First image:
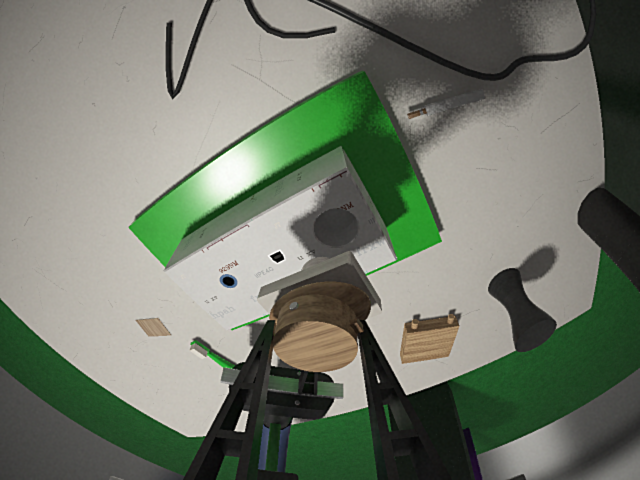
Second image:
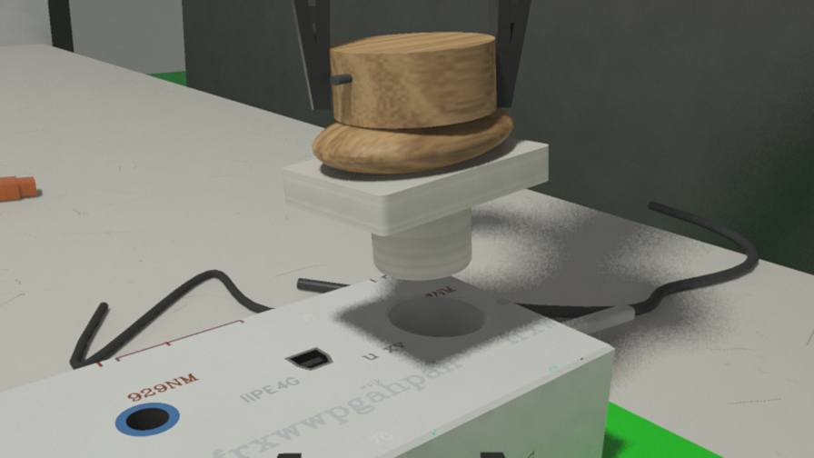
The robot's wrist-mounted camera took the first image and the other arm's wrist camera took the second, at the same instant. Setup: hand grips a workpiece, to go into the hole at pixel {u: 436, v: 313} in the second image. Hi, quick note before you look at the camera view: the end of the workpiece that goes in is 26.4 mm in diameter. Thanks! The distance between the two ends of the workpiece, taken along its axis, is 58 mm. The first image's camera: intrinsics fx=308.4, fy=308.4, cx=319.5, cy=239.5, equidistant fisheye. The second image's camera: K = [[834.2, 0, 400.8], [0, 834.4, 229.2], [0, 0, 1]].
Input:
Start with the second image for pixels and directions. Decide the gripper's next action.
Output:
Swing the workpiece's tail end 5 degrees right, pivoting on its tip. Shift the workpiece 4.6 mm right and 18.8 mm away from the camera. Then slide it straight in.
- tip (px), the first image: [322, 273]
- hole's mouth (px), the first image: [336, 228]
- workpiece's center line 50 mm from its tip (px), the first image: [316, 336]
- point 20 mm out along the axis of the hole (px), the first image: [338, 246]
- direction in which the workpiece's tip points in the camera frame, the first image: [0.07, -0.54, 0.84]
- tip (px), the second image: [422, 262]
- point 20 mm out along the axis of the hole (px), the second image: [439, 251]
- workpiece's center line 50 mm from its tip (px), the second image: [413, 74]
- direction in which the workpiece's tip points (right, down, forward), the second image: [0.06, 0.94, 0.33]
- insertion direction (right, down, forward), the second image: [-0.03, 0.94, 0.33]
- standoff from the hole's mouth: 23.8 mm
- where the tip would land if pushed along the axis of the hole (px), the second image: [419, 342]
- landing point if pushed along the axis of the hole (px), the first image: [322, 250]
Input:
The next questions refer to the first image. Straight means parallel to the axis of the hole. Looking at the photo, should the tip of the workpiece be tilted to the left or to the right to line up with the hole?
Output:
To the left.
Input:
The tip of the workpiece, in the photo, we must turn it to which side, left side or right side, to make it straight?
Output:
left
